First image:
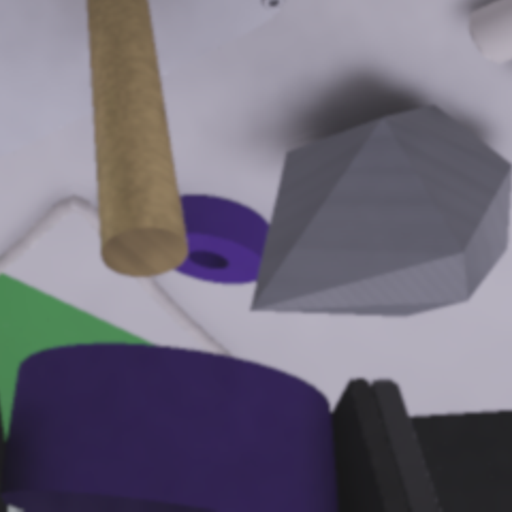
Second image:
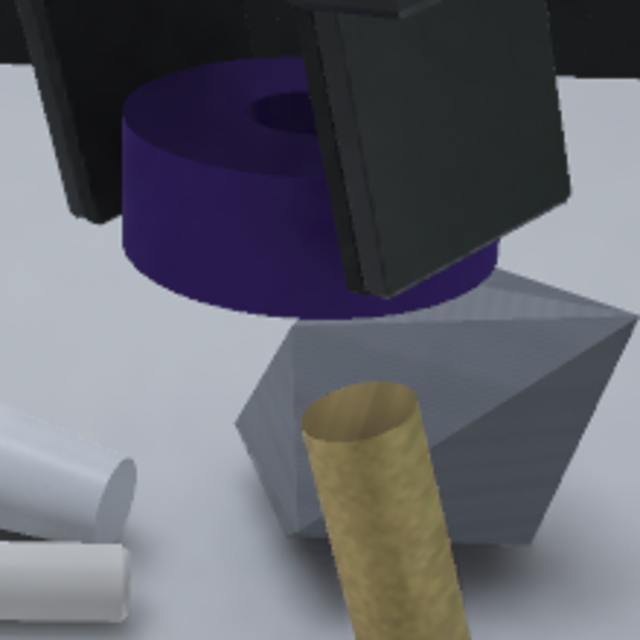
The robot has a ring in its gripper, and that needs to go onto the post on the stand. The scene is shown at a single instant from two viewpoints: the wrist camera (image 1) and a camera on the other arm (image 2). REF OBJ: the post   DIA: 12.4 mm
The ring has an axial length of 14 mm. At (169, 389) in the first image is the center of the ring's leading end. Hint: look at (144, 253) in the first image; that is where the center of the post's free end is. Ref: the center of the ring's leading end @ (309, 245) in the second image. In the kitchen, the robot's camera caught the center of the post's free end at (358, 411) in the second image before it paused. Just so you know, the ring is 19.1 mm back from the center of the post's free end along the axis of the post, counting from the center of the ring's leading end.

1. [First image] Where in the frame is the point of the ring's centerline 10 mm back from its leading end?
(165, 485)
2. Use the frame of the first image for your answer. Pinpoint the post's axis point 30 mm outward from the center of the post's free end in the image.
(169, 491)
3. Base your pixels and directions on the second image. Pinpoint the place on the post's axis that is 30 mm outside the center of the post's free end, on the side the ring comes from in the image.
(295, 145)
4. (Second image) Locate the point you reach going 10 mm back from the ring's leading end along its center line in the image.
(313, 149)
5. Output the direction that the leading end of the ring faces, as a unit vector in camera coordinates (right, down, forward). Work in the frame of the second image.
[-0.01, 0.89, 0.45]
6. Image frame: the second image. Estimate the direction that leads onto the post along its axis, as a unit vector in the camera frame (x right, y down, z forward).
[0.25, 0.86, 0.45]
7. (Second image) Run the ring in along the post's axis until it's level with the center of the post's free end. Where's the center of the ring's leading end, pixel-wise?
(349, 409)
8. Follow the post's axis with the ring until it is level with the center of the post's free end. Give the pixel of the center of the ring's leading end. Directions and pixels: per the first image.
(153, 252)
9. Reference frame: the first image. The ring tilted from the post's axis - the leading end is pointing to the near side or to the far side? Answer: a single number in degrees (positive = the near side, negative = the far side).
11
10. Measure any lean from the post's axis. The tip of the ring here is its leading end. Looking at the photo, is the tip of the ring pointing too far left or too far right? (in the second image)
It's pointing too far left.
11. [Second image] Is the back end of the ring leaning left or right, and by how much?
Right, 15°
